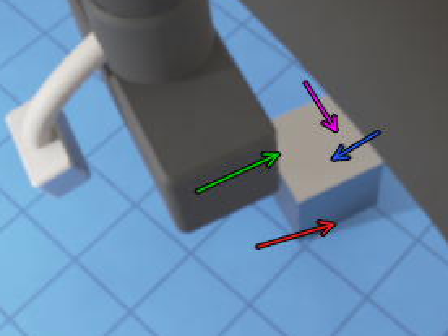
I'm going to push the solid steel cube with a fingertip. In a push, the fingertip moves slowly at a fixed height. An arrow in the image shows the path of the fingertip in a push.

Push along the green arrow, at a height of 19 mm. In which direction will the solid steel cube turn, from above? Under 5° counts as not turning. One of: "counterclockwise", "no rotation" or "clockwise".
clockwise
